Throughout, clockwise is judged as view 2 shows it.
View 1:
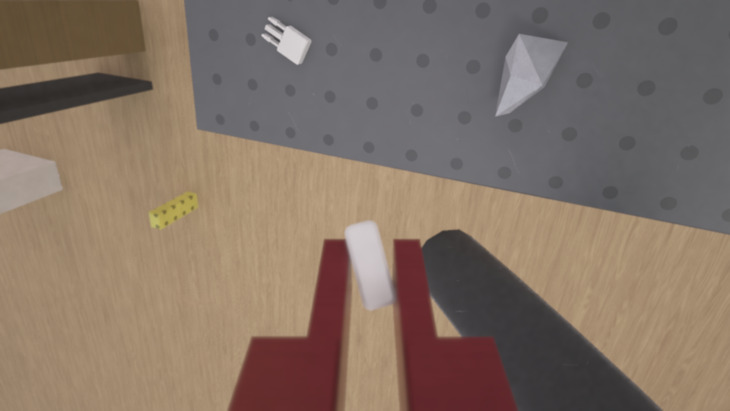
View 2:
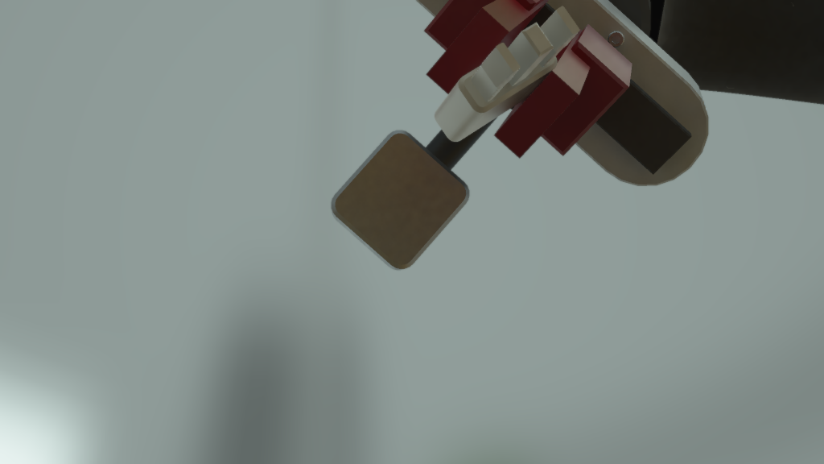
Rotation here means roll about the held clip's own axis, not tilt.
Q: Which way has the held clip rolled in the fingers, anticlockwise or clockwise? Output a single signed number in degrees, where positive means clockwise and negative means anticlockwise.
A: 15
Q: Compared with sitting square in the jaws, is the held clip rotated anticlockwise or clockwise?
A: clockwise
